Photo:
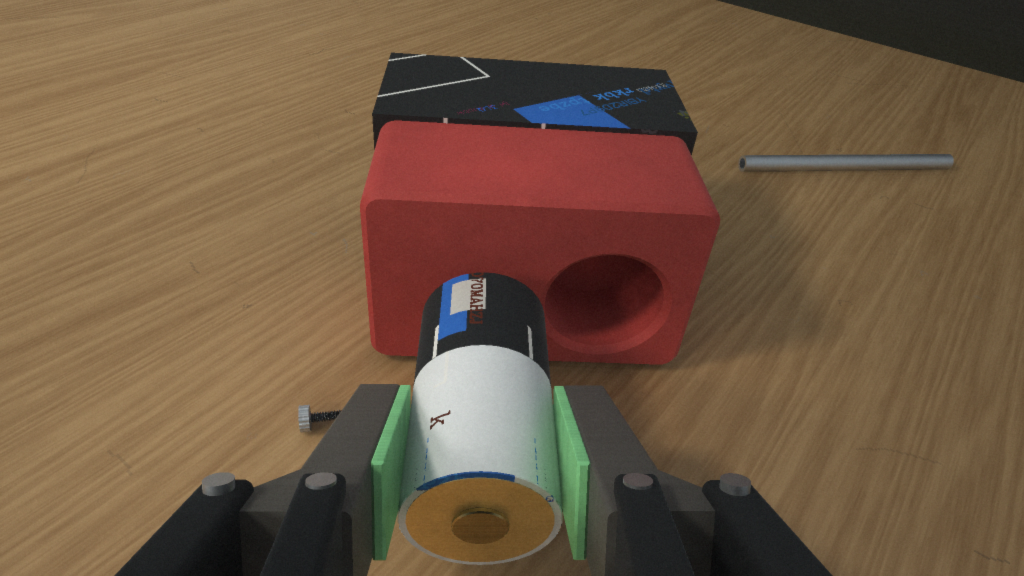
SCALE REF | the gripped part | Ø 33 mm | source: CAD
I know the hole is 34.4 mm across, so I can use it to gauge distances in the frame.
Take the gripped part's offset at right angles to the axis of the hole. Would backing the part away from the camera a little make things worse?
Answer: No
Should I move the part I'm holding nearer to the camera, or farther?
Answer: I should move it farther.
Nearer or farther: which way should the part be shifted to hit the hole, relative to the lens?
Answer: Farther
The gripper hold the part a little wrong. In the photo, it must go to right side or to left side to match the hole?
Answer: Right side
